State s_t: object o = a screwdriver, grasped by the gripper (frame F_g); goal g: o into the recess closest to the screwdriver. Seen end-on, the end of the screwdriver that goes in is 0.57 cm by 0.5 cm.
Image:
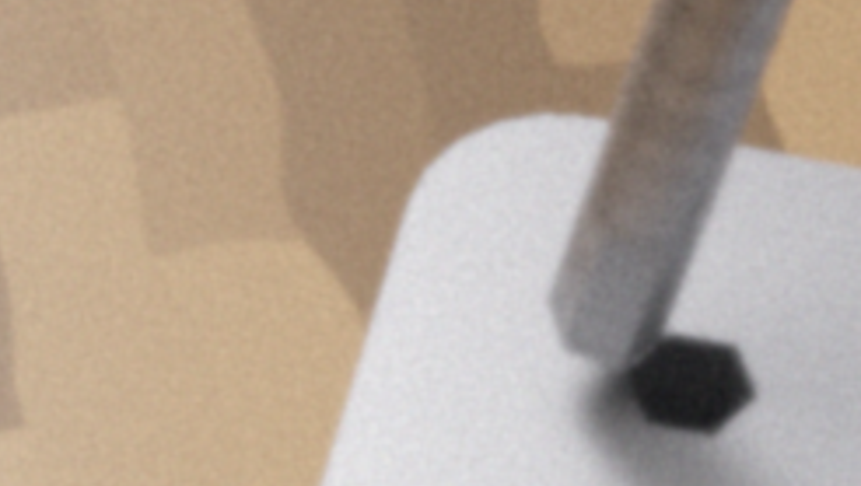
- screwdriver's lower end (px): (602, 324)
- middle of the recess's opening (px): (691, 383)
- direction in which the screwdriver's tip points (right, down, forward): [-0.17, 0.50, 0.85]
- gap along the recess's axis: 3.0 mm

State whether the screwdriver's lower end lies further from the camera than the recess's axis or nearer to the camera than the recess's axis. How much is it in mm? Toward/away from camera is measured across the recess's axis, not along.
0.9 mm further

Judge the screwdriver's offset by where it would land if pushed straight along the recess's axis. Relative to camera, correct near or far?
Near

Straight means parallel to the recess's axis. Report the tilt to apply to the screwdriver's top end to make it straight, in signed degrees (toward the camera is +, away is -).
-2°

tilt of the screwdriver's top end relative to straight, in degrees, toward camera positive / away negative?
+2°

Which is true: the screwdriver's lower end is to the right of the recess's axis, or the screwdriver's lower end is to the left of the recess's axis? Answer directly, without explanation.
left

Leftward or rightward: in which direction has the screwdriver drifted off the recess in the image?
Leftward

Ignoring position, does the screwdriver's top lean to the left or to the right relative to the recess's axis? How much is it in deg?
10° right

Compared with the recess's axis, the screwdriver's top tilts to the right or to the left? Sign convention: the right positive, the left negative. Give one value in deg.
10

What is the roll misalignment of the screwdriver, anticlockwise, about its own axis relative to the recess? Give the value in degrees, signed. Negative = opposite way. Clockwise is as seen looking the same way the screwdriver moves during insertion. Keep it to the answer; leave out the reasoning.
-1
